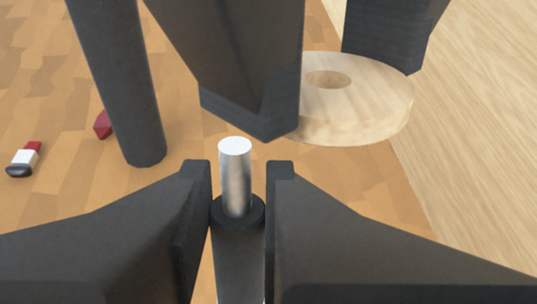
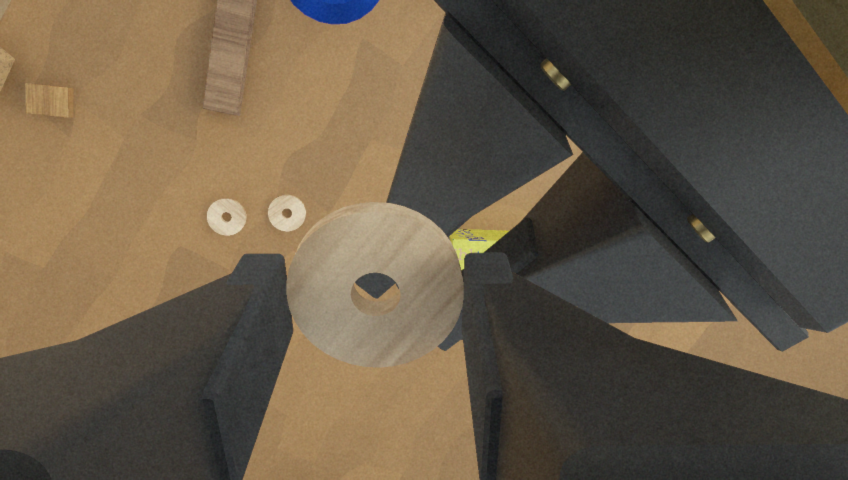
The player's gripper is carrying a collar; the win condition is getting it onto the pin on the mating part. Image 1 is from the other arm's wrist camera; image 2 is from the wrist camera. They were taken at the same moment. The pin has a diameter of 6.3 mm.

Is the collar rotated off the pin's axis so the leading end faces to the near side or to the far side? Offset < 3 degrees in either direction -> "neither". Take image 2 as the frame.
neither

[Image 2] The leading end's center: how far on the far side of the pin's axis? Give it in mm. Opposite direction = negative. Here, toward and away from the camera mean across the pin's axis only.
-13.8

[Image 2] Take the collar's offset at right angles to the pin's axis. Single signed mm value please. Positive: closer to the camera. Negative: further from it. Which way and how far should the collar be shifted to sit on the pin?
-13.8

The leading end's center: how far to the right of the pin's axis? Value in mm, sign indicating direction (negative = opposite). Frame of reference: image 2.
-8.2

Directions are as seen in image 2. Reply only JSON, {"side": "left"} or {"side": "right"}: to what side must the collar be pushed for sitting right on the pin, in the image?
{"side": "right"}

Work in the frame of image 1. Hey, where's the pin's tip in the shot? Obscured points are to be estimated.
x=234, y=145

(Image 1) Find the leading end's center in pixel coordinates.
x=325, y=103

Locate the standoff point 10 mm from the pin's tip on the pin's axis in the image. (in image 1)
x=232, y=97

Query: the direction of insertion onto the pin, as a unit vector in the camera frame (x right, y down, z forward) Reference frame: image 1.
[-0.02, 0.82, 0.58]

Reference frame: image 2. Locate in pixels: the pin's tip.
x=426, y=318

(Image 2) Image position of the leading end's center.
x=377, y=280

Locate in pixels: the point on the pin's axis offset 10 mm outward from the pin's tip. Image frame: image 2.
x=428, y=351

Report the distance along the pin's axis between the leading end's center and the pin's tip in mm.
11.8 mm

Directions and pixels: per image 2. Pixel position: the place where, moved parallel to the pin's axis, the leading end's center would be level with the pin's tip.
x=381, y=247

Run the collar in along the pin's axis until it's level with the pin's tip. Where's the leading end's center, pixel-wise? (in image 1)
x=317, y=162

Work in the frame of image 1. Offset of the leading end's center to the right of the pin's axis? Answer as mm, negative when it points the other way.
15.4

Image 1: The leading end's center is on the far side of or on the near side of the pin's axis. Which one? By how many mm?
near side, 4.6 mm

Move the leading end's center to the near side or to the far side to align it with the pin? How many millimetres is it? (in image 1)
far side, 4.6 mm
